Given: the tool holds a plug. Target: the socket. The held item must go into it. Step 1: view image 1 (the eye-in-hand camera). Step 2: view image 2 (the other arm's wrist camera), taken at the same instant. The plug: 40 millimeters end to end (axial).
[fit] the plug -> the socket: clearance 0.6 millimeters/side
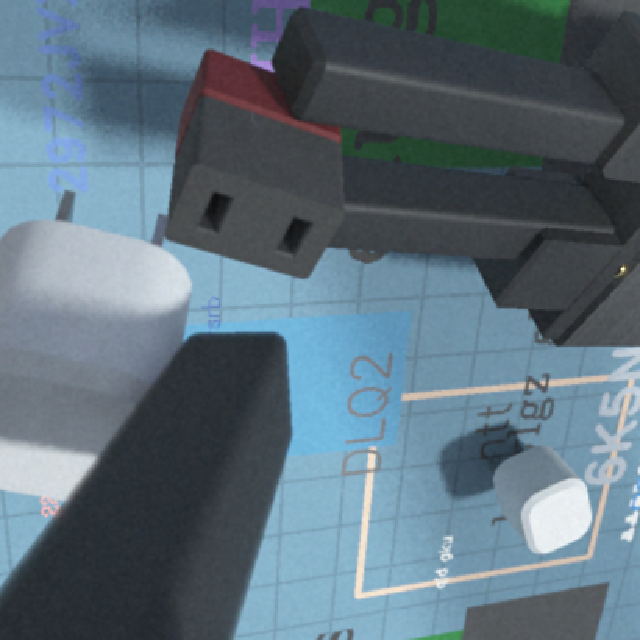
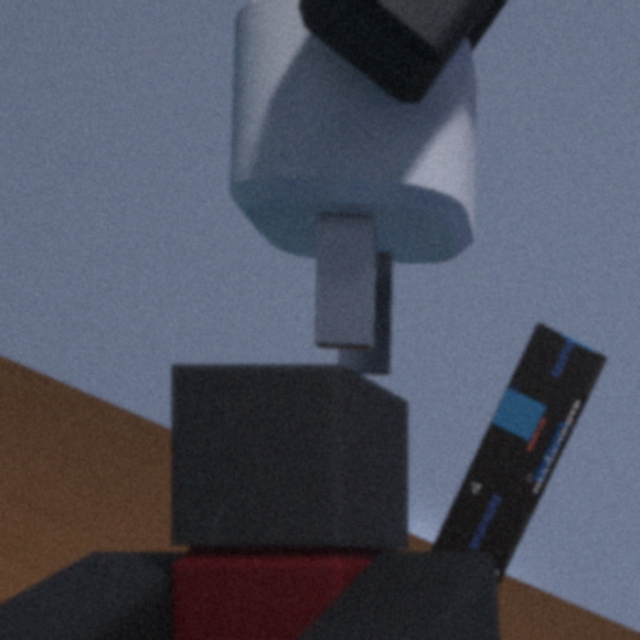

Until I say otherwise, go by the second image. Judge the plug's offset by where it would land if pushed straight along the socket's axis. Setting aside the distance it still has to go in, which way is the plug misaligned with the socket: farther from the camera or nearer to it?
Farther
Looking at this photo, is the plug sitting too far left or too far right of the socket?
It's sitting too far right.
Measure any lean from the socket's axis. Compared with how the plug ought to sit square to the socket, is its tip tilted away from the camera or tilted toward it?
Toward it
